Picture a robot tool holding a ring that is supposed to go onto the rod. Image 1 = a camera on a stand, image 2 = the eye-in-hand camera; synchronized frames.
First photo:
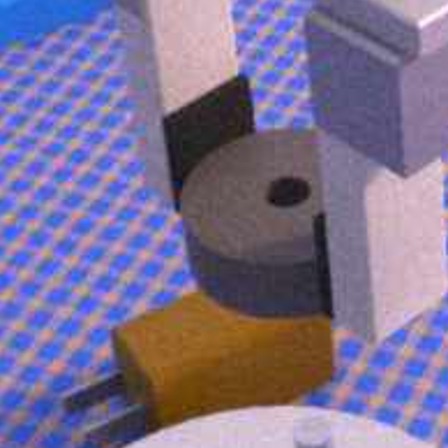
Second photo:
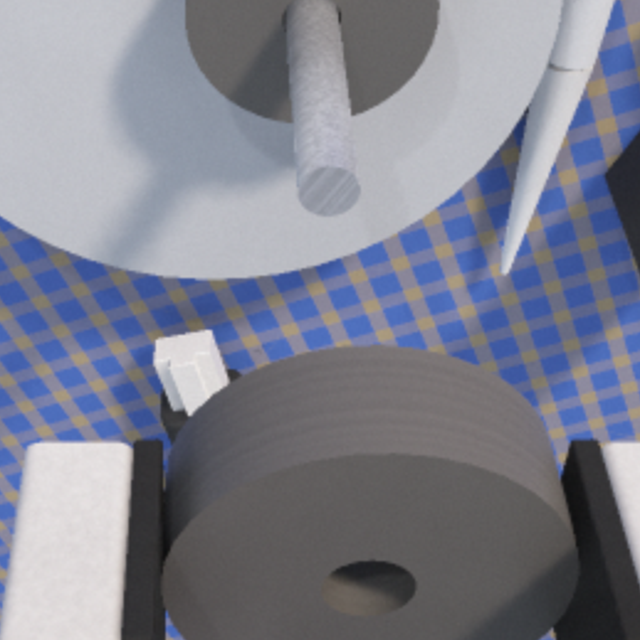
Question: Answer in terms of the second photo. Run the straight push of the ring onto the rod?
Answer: Yes. It's lined up and straight, so push it straight on.
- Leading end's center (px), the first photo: (292, 248)
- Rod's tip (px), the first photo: (312, 430)
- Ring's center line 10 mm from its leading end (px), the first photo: (287, 202)
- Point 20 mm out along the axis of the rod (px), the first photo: (304, 348)
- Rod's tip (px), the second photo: (329, 191)
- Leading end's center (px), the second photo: (357, 478)
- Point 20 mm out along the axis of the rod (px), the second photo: (340, 307)
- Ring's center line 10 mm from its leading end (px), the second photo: (366, 568)
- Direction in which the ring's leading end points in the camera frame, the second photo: [0.00, -0.67, 0.74]
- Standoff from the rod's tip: 43.1 mm
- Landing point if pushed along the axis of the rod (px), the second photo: (329, 193)
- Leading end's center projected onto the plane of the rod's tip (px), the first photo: (311, 431)

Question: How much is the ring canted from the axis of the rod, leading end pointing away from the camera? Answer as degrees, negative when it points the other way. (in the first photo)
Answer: 0

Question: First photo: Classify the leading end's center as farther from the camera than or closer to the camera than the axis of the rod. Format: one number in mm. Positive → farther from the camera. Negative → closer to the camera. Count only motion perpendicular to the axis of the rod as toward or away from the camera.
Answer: -0.1
